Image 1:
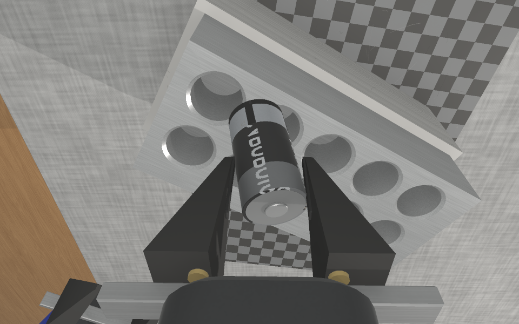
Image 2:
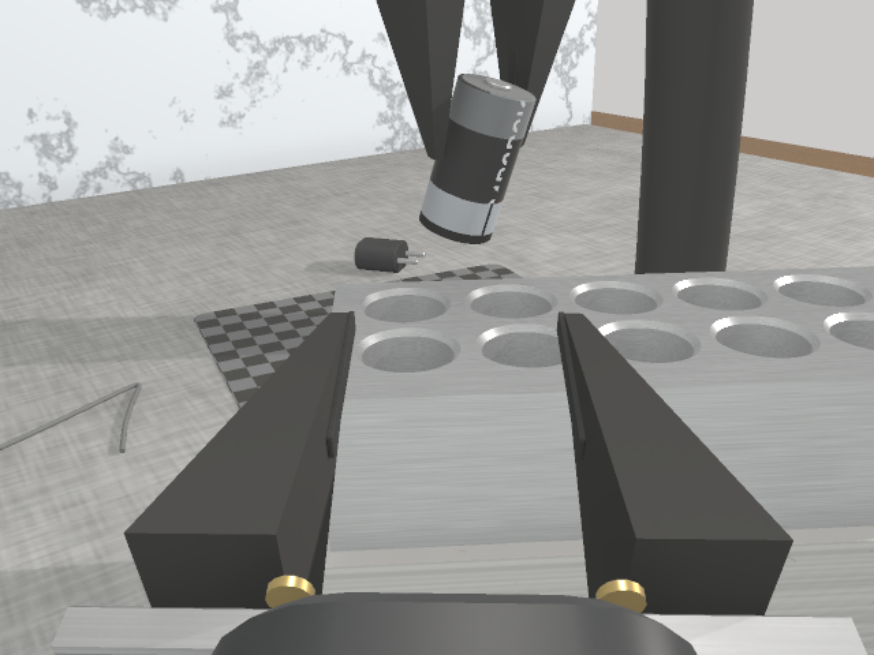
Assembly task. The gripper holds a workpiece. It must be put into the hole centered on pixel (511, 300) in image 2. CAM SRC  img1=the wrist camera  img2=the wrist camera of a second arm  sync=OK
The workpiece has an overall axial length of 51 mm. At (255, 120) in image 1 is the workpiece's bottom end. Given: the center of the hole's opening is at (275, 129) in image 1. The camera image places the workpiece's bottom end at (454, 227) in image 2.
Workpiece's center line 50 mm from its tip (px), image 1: (275, 208)
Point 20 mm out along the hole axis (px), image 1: (275, 150)
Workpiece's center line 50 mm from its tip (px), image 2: (497, 86)
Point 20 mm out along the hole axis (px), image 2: (512, 245)
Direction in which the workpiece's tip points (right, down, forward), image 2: [-0.26, 0.85, 0.46]
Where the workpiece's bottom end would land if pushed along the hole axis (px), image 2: (455, 290)
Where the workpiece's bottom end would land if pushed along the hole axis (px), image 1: (257, 98)

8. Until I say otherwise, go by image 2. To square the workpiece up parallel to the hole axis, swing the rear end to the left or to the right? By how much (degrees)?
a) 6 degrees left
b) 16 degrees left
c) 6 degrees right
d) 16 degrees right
b

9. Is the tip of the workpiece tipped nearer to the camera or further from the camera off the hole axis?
Further

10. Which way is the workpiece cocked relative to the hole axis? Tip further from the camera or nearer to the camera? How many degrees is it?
Further, 4 degrees

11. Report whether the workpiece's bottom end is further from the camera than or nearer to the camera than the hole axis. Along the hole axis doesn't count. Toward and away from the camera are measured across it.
Further

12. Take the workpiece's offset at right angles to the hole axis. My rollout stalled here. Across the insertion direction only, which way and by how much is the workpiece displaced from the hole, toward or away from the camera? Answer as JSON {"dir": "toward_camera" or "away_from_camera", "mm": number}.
{"dir": "away_from_camera", "mm": 9.9}

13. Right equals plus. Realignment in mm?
19.6 mm

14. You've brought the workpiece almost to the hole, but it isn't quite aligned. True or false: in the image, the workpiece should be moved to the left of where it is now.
False

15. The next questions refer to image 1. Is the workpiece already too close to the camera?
Yes

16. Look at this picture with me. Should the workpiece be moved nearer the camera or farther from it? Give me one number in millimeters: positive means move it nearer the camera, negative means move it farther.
-19.5 mm
